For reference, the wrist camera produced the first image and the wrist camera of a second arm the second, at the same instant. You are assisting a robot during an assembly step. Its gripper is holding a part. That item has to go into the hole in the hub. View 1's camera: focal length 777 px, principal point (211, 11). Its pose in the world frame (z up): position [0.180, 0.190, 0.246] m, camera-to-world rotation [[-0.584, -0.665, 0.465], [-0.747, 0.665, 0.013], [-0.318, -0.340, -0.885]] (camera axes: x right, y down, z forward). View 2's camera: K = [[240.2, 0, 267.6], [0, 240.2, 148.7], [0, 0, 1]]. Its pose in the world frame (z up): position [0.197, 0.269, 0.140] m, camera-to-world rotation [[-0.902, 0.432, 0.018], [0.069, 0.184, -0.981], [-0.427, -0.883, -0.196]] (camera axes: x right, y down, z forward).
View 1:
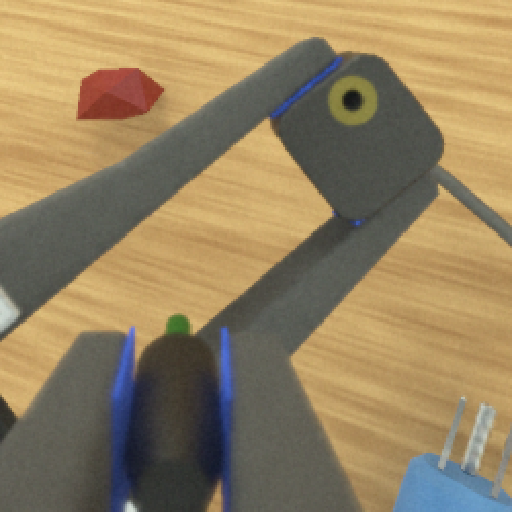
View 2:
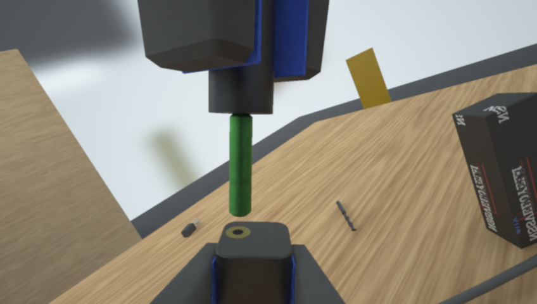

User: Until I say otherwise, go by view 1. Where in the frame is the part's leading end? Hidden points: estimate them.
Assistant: (178, 325)
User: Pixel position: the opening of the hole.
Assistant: (352, 100)
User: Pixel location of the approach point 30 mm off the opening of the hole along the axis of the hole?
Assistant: (389, 117)
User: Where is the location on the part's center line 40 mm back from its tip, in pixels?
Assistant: (174, 461)
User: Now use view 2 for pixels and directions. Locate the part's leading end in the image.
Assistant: (240, 214)
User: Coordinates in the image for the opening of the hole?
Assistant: (238, 232)
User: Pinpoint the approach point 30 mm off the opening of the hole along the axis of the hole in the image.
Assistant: (238, 155)
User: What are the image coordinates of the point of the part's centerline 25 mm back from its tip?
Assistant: (241, 71)
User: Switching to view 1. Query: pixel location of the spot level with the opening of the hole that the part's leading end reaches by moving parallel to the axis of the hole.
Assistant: (183, 271)
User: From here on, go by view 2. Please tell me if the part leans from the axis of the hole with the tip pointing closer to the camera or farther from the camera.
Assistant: Closer
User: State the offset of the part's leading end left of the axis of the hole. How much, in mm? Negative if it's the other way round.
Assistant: -0.5
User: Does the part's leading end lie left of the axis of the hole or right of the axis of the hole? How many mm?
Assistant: Right, 0.5 mm
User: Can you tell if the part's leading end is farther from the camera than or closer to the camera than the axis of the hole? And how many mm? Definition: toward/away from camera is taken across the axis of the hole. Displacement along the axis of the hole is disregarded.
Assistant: Closer, 46.3 mm
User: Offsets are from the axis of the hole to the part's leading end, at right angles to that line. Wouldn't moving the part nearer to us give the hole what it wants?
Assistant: No
